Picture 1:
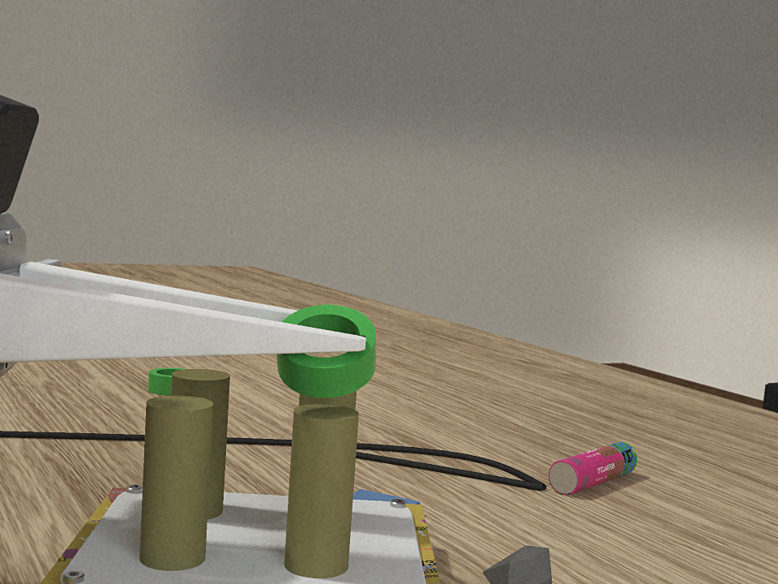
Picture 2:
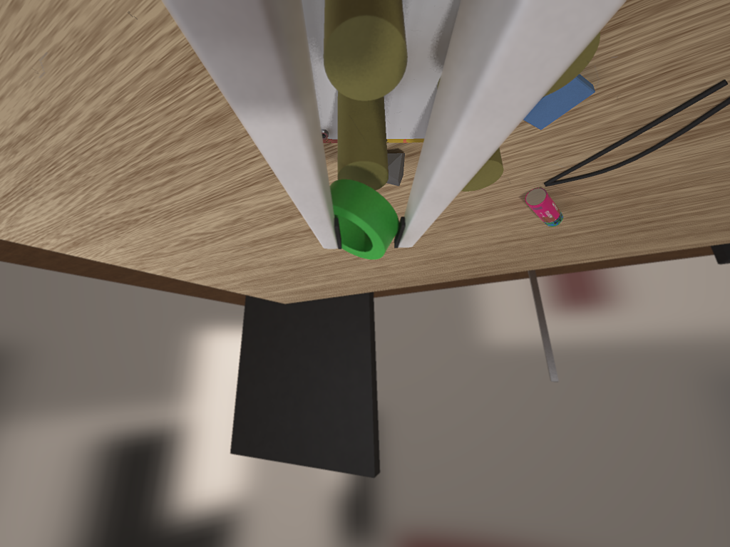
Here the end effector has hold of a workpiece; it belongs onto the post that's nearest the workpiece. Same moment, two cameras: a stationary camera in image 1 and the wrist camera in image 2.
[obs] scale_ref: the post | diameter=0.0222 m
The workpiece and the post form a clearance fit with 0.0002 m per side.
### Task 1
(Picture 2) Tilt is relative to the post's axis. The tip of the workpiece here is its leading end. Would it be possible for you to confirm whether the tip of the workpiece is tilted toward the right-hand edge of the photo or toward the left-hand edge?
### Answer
It is tilted toward the right-hand edge.
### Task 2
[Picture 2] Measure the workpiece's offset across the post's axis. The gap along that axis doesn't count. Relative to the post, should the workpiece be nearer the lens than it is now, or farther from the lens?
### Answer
Farther
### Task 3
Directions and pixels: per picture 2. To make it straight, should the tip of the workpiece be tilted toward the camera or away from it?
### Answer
The tip should be tilted 6° toward the camera.
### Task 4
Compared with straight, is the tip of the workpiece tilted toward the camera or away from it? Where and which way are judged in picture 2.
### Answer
The tip is tilted 6° away from the camera.
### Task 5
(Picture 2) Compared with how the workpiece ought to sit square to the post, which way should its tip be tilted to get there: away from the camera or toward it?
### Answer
Toward it
